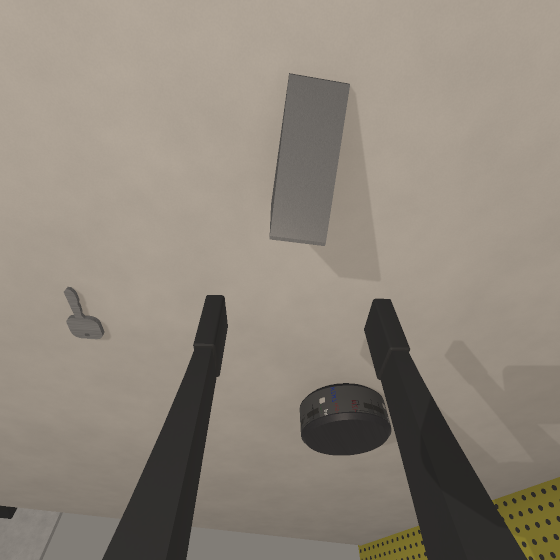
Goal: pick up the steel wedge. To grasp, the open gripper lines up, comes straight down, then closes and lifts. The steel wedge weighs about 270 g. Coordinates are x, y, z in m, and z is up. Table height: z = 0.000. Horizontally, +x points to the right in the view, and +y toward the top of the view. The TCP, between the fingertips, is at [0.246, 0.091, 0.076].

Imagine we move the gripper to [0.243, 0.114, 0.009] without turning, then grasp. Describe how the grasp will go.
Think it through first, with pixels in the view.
Open fingertips: [233, 188] and [342, 191]
Their height above the table: 0.009 m
Way in: clear.
The fingers overlap it by 0.026 m from their tips.
Width at the pads: 0.029 m
Once gripped, the pads press on it head-on.
Weight: about 270 g
Center of mass: [303, 177], 0.008 m horizontally from the middle of where it's gripped
The pads can hold that.
Answer: It's held firmly, and lifts cleanly.

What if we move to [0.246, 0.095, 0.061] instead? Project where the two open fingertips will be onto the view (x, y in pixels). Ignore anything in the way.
[230, 279] and [361, 282]

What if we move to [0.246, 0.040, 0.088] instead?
[235, 405] and [353, 407]

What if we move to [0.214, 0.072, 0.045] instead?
[176, 294] and [286, 297]

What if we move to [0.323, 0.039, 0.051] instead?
[377, 345] and [476, 347]
